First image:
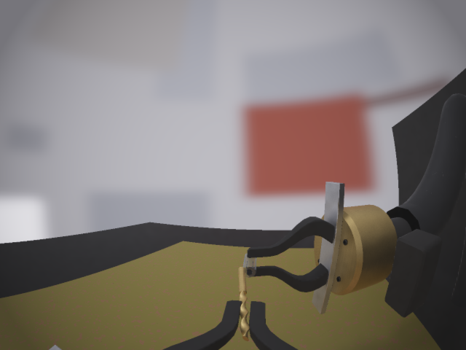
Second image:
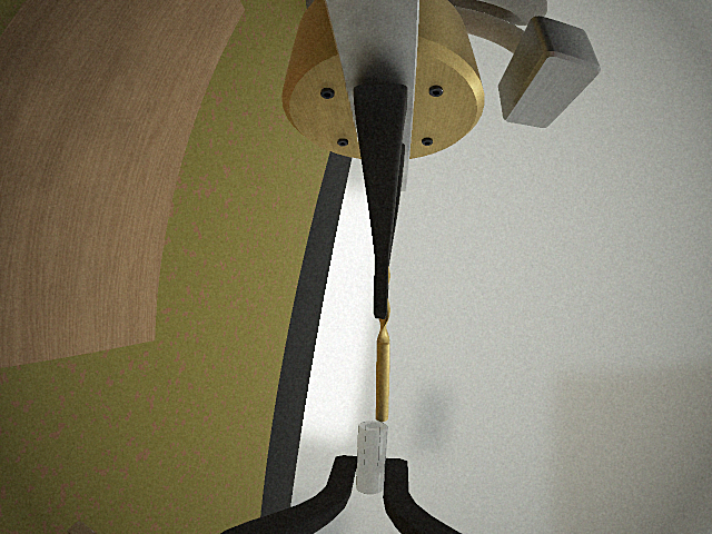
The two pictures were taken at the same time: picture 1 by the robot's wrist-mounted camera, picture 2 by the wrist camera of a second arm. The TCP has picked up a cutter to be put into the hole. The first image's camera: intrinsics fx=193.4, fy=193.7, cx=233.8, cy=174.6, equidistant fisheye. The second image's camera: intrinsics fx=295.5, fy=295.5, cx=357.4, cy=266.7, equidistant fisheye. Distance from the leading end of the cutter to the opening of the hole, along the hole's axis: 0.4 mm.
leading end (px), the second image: (381, 419)
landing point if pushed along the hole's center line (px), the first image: (241, 268)
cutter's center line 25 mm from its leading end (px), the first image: (242, 289)
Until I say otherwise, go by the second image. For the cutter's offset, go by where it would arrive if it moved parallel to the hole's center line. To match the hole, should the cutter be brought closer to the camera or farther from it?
Closer
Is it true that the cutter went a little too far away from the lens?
Yes
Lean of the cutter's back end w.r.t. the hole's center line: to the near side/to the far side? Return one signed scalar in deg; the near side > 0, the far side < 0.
7
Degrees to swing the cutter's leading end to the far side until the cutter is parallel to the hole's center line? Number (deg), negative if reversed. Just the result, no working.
-7
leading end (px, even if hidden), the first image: (241, 269)
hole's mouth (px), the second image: (373, 425)
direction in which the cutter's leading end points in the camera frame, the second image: [0.00, 1.00, -0.03]
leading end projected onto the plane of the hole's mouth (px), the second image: (381, 420)
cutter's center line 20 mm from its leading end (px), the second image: (382, 367)
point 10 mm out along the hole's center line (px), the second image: (374, 398)
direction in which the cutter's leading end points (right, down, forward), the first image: [0.01, -0.05, 1.00]
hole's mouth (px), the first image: (248, 272)
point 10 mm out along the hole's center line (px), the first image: (248, 279)
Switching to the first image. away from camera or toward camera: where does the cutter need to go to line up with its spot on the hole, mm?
away from camera, 2 mm
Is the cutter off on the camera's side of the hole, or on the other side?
the camera's side
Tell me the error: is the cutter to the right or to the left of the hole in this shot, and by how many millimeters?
To the left, 6 millimeters
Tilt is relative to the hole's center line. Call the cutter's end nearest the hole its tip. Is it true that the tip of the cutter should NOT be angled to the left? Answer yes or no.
yes
